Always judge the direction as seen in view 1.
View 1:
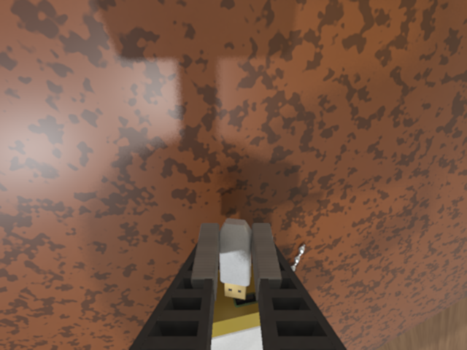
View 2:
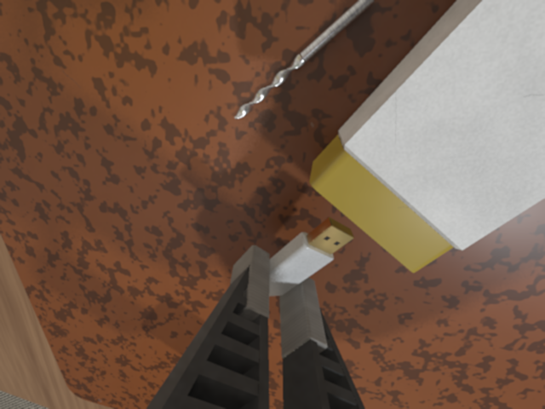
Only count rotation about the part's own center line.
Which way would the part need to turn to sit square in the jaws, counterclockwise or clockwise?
counterclockwise
